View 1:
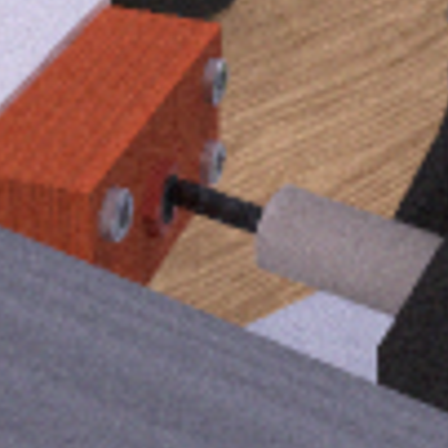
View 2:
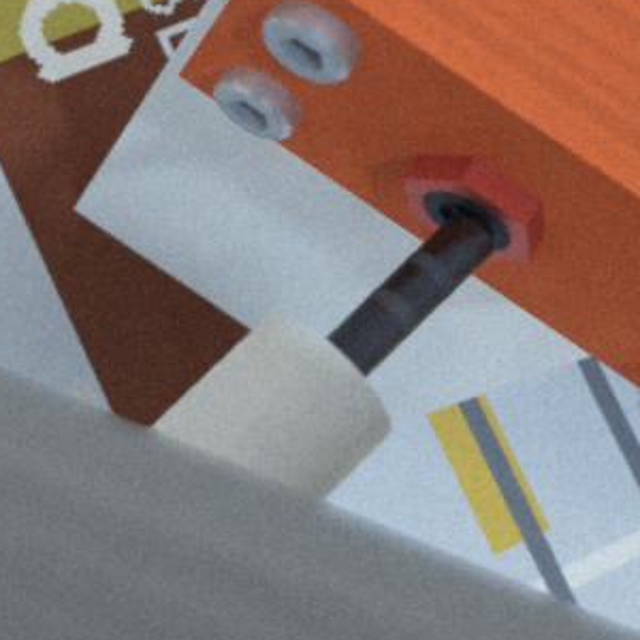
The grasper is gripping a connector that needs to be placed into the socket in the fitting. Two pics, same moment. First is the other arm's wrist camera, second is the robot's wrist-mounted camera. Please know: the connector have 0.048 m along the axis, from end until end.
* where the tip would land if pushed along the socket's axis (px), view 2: (480, 223)
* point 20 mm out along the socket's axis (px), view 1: (330, 230)
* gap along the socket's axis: 0.4 mm
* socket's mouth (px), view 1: (170, 199)
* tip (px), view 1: (175, 191)
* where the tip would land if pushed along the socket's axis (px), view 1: (172, 190)
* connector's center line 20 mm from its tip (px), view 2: (259, 442)
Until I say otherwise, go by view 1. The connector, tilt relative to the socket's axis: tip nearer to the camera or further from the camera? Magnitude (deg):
further, 11°
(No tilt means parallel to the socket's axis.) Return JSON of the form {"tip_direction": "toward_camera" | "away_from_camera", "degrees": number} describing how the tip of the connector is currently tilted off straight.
{"tip_direction": "away_from_camera", "degrees": 11}
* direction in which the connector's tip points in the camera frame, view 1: [-0.87, -0.31, 0.38]
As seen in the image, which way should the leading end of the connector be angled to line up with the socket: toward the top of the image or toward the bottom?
bottom
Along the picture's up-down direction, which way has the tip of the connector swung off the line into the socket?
Upward
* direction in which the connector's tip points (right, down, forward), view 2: [0.72, -0.65, 0.23]
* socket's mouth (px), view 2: (466, 220)
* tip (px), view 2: (477, 229)
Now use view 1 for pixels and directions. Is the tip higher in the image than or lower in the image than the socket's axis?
higher
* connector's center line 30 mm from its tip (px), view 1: (398, 270)
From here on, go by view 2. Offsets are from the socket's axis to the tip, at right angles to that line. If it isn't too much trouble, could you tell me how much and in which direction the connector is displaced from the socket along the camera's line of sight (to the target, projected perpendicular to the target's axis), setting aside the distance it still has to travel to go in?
0.7 mm toward the camera
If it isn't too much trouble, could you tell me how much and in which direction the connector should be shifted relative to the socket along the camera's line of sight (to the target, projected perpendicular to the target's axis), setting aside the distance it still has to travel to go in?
0.7 mm away from the camera
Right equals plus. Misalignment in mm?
0.9 mm
